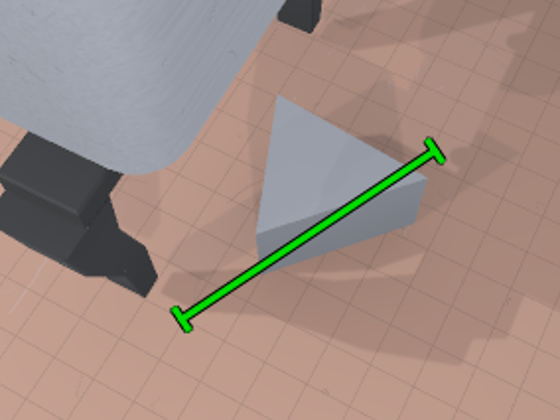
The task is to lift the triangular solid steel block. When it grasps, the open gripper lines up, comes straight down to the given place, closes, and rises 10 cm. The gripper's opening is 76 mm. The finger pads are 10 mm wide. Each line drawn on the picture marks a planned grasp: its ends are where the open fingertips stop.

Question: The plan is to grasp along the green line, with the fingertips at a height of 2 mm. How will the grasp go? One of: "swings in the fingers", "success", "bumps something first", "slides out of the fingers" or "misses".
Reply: success
